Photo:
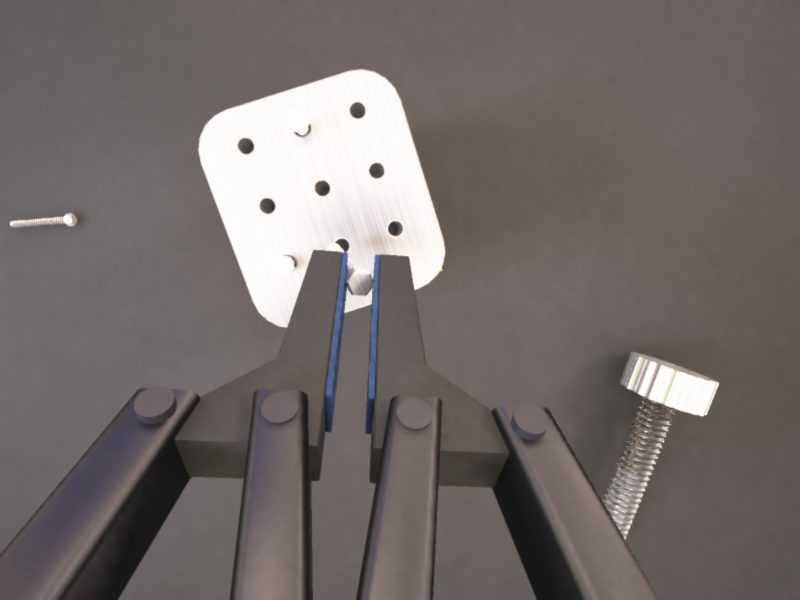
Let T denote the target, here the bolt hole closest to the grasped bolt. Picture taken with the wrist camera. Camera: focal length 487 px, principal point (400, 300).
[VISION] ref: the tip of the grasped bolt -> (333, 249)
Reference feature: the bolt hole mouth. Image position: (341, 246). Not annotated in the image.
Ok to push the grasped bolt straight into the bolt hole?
Not yet. Swing the grasped bolt's rear end 14° left and 12° up in the image, pivoting on its tip. Shift the grasped bolt 1.5 mm right. Then slide it straight in.
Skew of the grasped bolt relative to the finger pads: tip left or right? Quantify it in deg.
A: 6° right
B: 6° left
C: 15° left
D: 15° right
C
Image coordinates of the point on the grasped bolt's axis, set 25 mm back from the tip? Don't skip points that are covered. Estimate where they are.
(359, 281)
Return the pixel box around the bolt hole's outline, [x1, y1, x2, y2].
[334, 238, 349, 253]
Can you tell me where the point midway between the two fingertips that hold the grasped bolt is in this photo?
(360, 271)
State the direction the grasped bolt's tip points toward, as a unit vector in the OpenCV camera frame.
[-0.31, -0.33, 0.89]
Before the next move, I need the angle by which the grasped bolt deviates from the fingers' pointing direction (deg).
28°
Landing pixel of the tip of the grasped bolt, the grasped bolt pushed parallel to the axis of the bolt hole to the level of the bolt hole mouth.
(335, 247)
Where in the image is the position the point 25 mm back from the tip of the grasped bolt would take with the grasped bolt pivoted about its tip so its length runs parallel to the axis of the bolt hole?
(325, 254)
